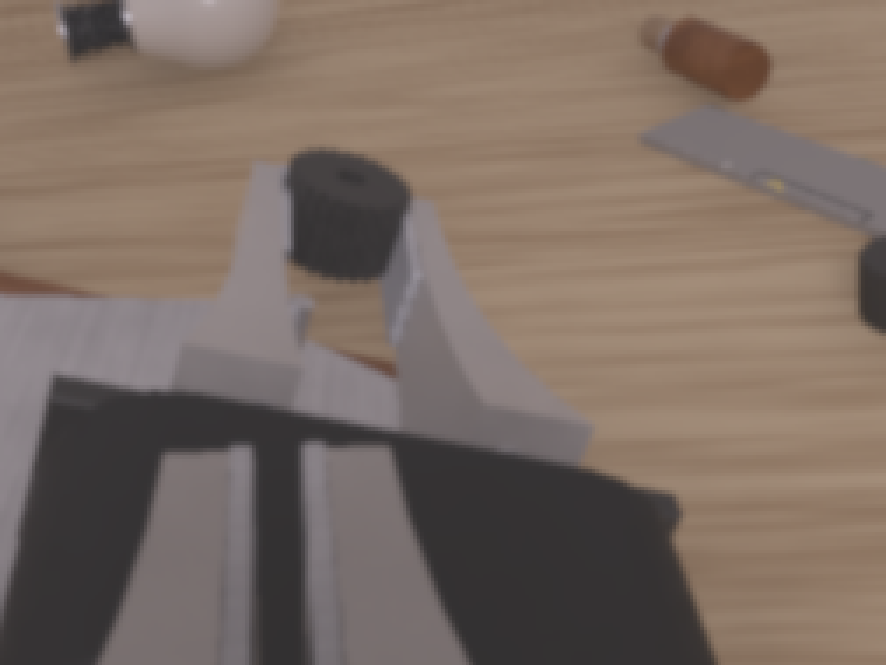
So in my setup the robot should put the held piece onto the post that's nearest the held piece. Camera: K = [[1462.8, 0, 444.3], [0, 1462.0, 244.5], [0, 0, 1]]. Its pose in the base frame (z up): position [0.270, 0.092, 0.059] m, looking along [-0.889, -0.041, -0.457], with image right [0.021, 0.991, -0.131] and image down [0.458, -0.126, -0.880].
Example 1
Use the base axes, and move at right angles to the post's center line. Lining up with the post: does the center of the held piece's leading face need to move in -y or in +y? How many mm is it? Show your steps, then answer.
Move right ≈ -2.4 mm, along [0.07, 0.91, -0.40]
Move away from the camera ≈ -0.3 mm, along [-1.00, 0.07, -0.03]
y: -2.4 × 0.91 + -0.3 × 0.07 = -2.2 mm
Final answer: 2.2 mm -y
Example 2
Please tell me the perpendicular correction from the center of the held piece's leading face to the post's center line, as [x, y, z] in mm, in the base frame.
[0.1, -2.2, 0.9]
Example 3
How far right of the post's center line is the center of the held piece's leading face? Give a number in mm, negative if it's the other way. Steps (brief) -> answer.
Leading end at [329, 250], post at [302, 301]
Gap along the axis ≈ 12.2 mm
Pushed straight on, it lands at [314, 304]
Its miss has a component of 12.2 px right
Scale that way ≈ 5.16 px/mm
Offset = 12.2 / 5.16 = 2.4 mm
Final answer: 2.4
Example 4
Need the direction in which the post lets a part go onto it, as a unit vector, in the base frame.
[0.00, -0.40, -0.92]
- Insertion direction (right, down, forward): [-0.28, 0.86, 0.44]
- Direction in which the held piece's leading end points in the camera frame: [-0.30, 0.85, 0.43]
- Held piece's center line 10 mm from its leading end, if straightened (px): [342, 204]
